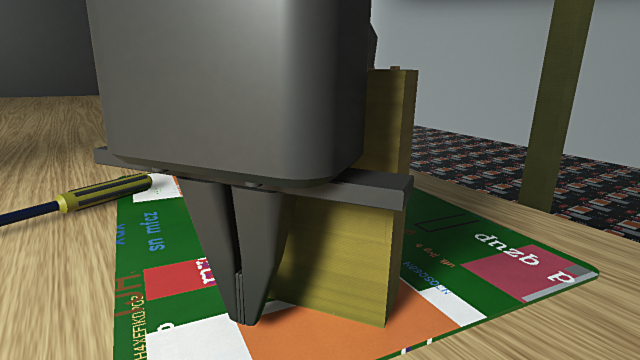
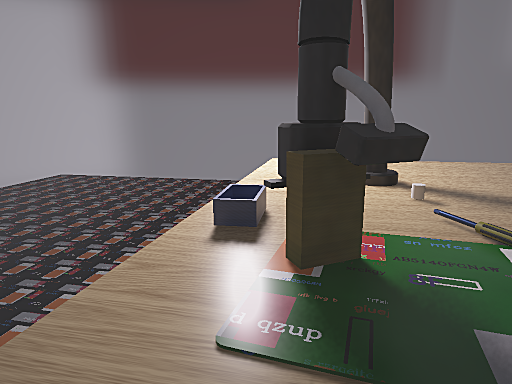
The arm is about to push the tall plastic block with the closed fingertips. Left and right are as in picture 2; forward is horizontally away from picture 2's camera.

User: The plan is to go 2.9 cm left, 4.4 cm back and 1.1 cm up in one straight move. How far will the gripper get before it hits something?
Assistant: About 0.3 cm
